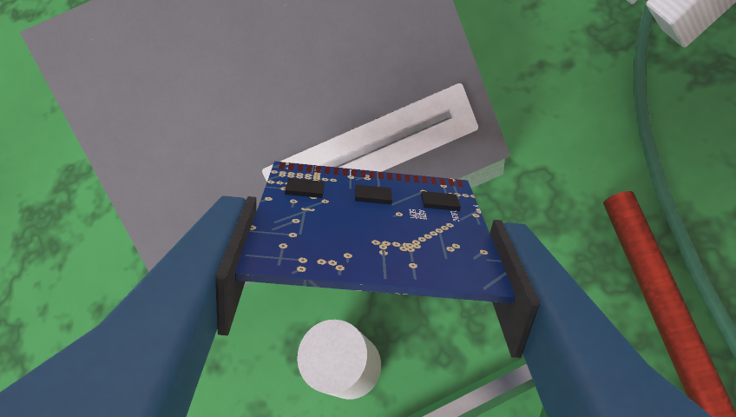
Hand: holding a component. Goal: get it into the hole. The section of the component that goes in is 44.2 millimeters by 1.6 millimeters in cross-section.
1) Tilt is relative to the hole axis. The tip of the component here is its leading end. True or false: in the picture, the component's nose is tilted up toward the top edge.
True
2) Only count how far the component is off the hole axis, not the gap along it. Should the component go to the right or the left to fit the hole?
It should go to the right.
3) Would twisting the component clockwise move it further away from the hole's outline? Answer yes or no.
Yes
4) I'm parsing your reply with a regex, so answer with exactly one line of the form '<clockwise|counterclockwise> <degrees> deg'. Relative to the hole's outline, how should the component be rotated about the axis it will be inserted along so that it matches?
counterclockwise 29 deg
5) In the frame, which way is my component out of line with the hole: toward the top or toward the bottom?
bottom
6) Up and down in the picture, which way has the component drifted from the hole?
Down
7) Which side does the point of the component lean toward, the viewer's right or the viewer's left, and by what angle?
The viewer's right, 3°
